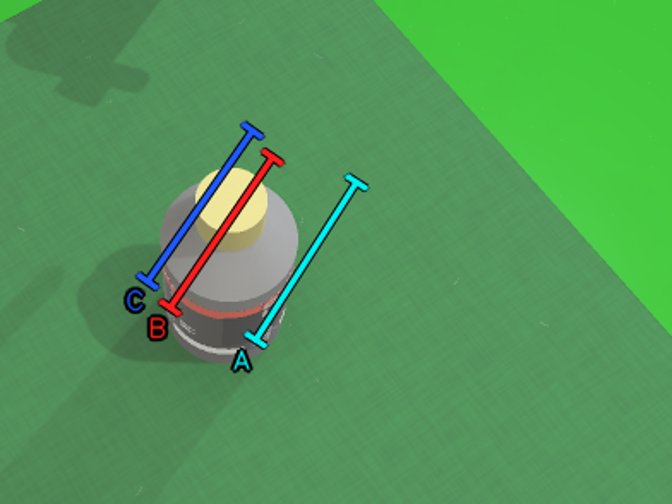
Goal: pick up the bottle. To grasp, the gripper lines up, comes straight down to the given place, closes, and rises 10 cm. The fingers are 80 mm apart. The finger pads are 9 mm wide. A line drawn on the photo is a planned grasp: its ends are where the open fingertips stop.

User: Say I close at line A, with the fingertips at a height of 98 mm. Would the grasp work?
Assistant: No
